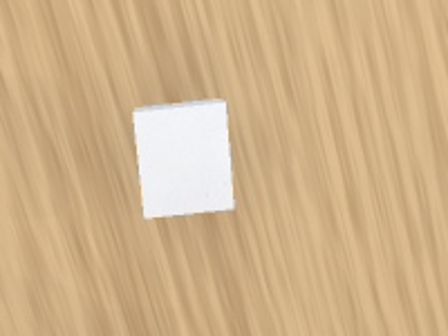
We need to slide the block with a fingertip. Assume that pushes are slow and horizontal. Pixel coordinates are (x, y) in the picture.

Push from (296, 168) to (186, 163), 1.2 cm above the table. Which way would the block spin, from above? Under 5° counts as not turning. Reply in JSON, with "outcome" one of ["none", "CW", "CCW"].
{"outcome": "CW"}
